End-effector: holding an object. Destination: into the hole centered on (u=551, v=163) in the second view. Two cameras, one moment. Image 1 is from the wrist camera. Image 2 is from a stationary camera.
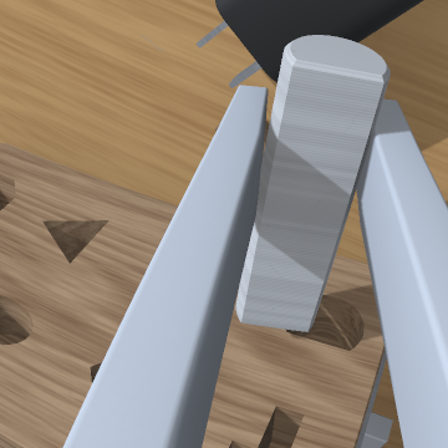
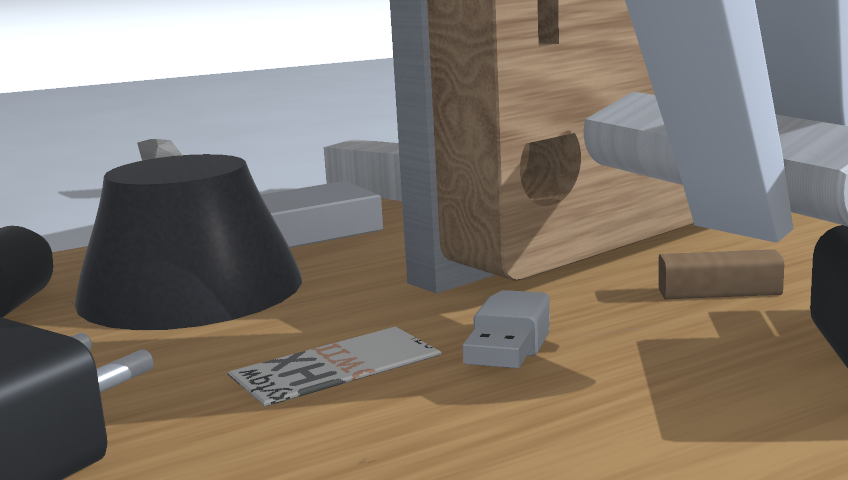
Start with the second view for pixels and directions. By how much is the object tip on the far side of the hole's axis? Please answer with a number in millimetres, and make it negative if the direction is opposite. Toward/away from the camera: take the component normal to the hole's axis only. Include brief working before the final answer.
The second view: tip at (611, 125), hole at (551, 163)
The first view: tip at (275, 312), hole at (324, 324)
Let g be the gap along the axis, d the offset away from the second view's camera, and s the offset downward in the second view
s ≈ -11.2 mm
In the second view it looks 12.3 mm out along the axis: 0.72 g + 0.69 d + 0.02 s = 12.3
In the first view it looks -12.3 mm across the axis (right is positive): -0.92 d + 0.39 s = -12.3
Solving: g = 9.1 mm, d = 8.6 mm
Answer: 8.6
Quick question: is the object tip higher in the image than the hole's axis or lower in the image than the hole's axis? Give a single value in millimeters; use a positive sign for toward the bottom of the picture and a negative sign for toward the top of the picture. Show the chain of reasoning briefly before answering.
Tip at (611, 125), hole at (551, 163)
Gap along the axis ≈ 9.1 mm
Pushed straight in, it lands at (583, 121)
Its miss has a component of 46.3 px toward the top of the picture
Scale that way ≈ 4.13 px/mm
Offset = 46.3 / 4.13 = 11.2 mm
Answer: -11.2
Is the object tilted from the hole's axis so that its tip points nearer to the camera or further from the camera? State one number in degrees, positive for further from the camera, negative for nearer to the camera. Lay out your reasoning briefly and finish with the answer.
If it were straight, the object would be seen about 49° from end-on
It's seen about 45° from end-on
Its tail end leans 49 - 45 = 4° nearer to the camera, so its tip points further from the camera
Answer: 4
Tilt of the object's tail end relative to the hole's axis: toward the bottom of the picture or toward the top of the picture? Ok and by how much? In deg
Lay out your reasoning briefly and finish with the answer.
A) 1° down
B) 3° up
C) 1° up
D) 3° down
Tip at (611, 125)
50 mm back along its center line: (786, 161)
If it were straight, that would be at (799, 150)
The difference has a component of 12.8 px toward the bottom of the picture
At about 5.02 px/mm, that's 12.8 / 5.02 = 2.5 mm
Its tail end leans asin(2.5 / 50) = 3° that way, so its tip points toward the top of the picture
Answer: D
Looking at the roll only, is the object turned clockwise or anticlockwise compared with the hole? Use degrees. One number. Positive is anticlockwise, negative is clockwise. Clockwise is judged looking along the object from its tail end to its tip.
17
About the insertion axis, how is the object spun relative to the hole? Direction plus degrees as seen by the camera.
CCW 17°
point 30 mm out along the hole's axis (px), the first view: (340, 242)
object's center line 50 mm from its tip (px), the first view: (316, 146)
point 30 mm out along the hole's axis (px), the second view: (648, 181)
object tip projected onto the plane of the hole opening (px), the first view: (272, 334)
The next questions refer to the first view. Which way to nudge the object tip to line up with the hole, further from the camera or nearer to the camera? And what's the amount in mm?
further, 6.2 mm
